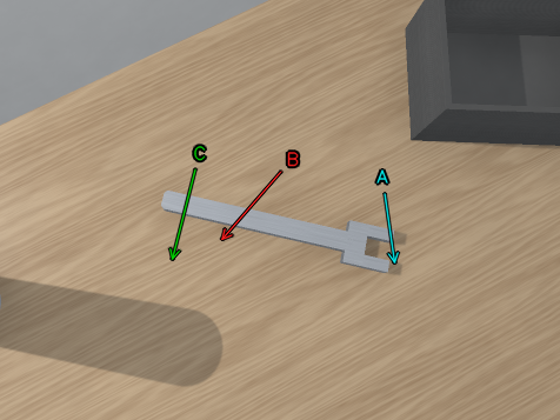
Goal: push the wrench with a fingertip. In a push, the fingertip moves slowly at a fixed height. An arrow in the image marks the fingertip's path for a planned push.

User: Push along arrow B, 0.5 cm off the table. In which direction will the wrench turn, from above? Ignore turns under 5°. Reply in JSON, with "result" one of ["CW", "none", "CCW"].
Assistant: {"result": "CCW"}
